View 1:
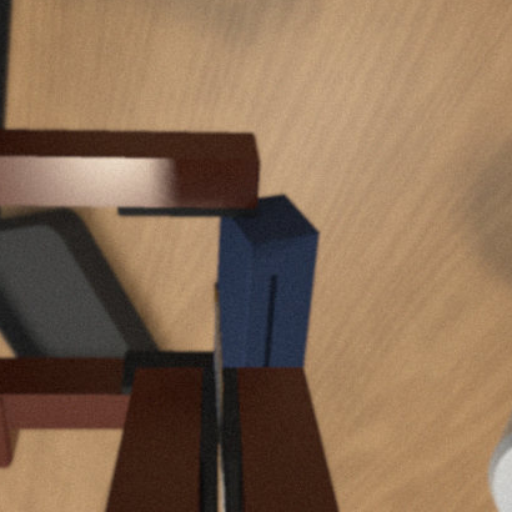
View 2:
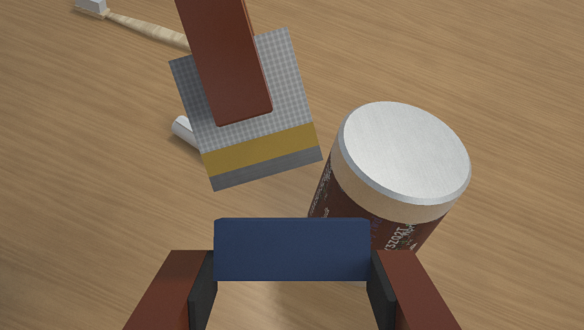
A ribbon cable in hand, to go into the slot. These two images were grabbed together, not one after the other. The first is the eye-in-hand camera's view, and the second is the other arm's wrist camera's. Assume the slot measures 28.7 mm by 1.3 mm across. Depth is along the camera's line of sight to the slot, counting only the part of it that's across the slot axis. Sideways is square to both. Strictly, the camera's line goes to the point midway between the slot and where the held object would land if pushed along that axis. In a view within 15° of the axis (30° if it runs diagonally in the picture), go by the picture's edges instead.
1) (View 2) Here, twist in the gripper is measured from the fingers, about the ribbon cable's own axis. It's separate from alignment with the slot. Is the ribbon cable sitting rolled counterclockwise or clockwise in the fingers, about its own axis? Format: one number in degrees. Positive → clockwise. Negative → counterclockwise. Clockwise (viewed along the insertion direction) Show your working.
Across its leading end, its midline runs from (216, 191) to (321, 160)
Square in the fingers, that would run from (216, 190) to (321, 160)
So it's rolled about 2° counterclockwise
Answer: -2
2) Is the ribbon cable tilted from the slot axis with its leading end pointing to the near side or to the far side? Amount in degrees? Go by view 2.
Far side, 20°
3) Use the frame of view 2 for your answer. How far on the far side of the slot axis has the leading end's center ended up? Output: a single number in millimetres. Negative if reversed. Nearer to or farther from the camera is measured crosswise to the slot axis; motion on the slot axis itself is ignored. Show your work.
View 2: leading end at (268, 175), slot at (296, 218)
View 1: leading end at (219, 359), slot at (269, 337)
Let g be the gap along the axis, d the offset away from view 2's camera, and s the offset to the right in view 2
s ≈ -7.4 mm
In view 2 it looks 10.6 mm out along the axis: 1.0 g + 0.05 d = 10.6
In view 1 it looks -9.3 mm across the axis (right is positive): 0.88 d - 0.48 s = -9.3
Solving: g = 11.3 mm, d = -14.6 mm
Answer: -14.6
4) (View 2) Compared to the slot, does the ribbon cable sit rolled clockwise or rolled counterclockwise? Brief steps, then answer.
Across its leading end, its midline runs from (216, 191) to (321, 160)
Matched to the slot, that would run from (216, 190) to (321, 160)
So it's rolled about 2° counterclockwise
Answer: Counterclockwise
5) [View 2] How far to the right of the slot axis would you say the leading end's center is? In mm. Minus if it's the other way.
-7.4
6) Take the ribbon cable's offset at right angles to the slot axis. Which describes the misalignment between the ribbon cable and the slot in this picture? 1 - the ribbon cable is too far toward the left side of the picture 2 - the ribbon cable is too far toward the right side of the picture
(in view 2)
1
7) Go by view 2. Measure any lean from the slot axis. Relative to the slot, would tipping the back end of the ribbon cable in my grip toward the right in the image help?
Yes
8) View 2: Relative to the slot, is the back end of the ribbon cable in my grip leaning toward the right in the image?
No
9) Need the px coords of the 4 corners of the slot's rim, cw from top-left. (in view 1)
(271, 276), (278, 275), (267, 393), (262, 394)
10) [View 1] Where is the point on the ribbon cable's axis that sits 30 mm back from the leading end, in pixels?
(220, 448)
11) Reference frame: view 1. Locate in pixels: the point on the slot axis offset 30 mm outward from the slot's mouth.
(342, 446)
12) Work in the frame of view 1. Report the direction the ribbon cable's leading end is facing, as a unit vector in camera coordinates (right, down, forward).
[0.01, -0.24, 0.97]
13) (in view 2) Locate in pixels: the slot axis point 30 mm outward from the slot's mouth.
(296, 111)
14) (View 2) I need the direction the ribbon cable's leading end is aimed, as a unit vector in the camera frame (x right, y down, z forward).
[0.27, 0.92, 0.28]
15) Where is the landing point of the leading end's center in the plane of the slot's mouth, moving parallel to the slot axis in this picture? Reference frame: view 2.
(268, 222)
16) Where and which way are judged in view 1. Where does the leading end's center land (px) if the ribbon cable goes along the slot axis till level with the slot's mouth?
(198, 321)
